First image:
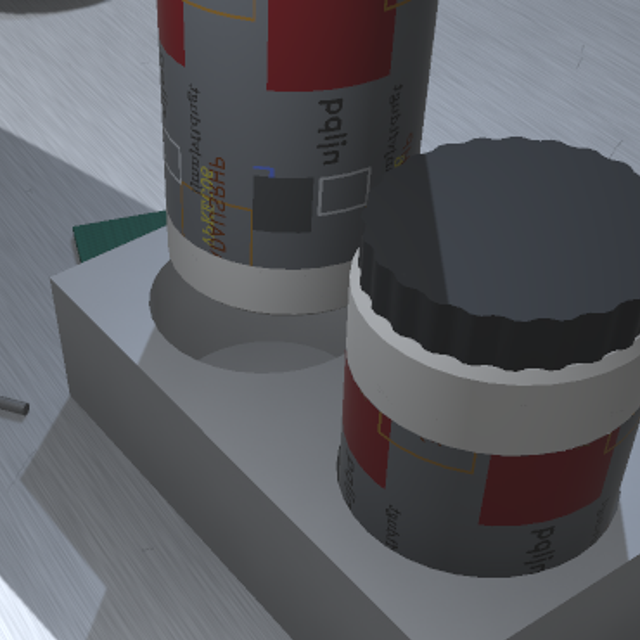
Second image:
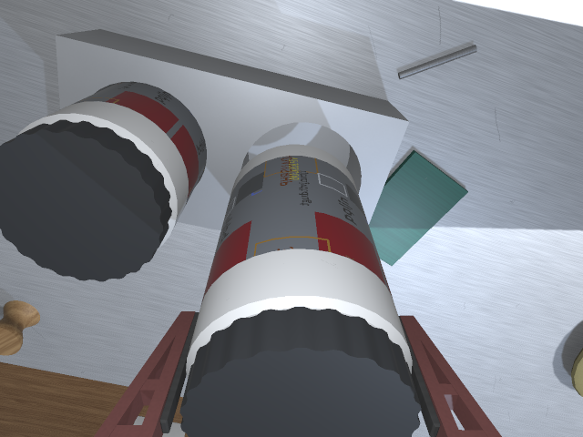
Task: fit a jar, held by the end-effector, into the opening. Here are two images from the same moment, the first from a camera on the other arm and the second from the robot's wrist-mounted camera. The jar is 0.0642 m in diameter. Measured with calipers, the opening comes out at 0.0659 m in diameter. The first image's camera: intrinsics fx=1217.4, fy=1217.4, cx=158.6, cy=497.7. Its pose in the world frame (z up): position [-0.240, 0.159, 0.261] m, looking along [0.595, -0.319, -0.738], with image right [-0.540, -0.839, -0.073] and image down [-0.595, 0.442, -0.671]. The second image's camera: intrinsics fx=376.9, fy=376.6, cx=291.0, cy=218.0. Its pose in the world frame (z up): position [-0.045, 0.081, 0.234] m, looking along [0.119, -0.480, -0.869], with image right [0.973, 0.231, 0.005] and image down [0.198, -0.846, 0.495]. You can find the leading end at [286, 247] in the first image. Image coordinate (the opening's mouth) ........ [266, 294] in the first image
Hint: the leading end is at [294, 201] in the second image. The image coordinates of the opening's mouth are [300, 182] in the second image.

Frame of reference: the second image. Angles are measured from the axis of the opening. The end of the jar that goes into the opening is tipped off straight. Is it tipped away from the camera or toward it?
toward
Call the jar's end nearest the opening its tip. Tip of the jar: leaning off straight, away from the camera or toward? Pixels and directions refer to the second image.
Toward
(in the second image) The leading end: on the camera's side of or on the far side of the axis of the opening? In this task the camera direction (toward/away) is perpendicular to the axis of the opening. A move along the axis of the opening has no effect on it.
Far side
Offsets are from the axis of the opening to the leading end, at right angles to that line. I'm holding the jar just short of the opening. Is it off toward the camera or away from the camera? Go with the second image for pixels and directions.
It's off away from the camera.
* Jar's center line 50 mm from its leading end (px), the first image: [293, 72]
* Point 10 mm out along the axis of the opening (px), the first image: [265, 265]
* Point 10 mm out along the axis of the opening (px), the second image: [301, 190]
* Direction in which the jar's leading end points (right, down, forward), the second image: [-0.01, -0.53, 0.85]
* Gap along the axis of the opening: 15.0 mm
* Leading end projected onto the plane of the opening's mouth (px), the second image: [293, 189]
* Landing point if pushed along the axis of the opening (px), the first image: [286, 291]
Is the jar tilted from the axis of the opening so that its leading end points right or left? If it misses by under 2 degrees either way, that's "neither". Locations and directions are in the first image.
neither
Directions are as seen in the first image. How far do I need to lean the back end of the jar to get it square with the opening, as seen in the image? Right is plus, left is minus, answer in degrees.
-2°
